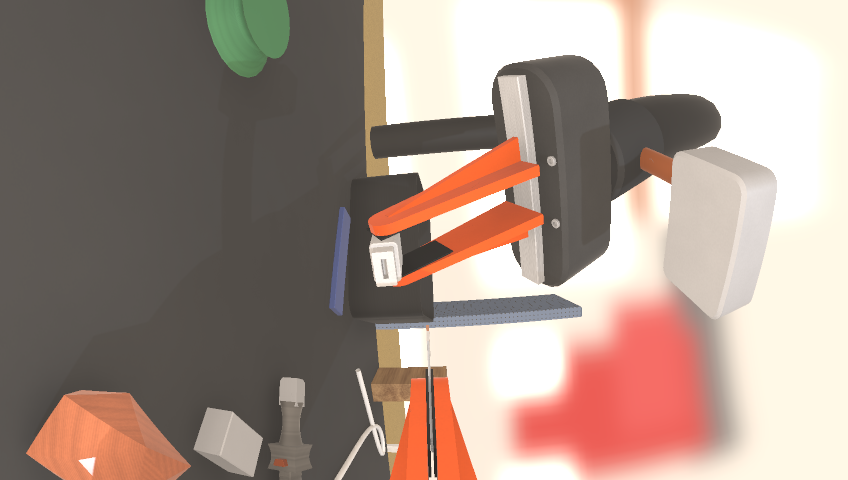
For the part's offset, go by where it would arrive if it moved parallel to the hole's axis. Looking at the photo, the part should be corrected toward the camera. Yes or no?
Yes

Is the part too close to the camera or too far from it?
Too far

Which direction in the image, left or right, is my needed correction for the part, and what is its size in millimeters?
Left, 17.8 mm
